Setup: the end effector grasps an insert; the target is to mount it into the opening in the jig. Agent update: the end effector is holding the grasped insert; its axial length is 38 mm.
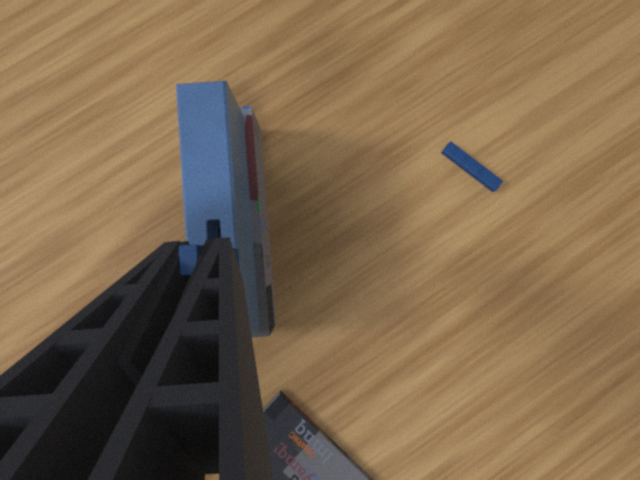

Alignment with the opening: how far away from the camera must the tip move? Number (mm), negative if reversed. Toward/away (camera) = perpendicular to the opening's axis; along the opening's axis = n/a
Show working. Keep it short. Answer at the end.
Tip at (232, 258), opening at (213, 230)
Gap along the axis ≈ 1.5 mm
Pushed straight in, it lands at (233, 258)
Its miss has a component of 24.8 px towards the camera
Scale that way ≈ 2.66 px/mm
Offset = 24.8 / 2.66 = 9.3 mm
=> 9.3
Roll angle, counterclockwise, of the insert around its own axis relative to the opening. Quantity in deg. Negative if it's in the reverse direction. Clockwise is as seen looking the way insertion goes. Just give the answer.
-1
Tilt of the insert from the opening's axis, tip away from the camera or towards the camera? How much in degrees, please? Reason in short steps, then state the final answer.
If it were straight, the insert would be seen about 14° from end-on
It's seen about 16° from end-on
Its tail end leans 16 - 14 = 2° away from the camera, so its tip points towards the camera
=> towards, 2°
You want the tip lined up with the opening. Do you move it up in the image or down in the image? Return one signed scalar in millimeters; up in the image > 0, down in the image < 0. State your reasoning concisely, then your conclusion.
Tip at (232, 258), opening at (213, 230)
Gap along the axis ≈ 1.5 mm
Pushed straight in, it lands at (233, 258)
Its miss has a component of 25.2 px down in the image
Scale that way ≈ 2.65 px/mm
Offset = 25.2 / 2.65 = 9.5 mm
=> 9.5
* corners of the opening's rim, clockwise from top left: (206, 220), (219, 218), (221, 240), (207, 241)
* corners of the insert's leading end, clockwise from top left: (226, 249), (238, 248), (239, 268), (227, 269)
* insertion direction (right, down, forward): [-0.03, 0.06, 1.00]
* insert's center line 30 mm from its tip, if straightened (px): (205, 259)
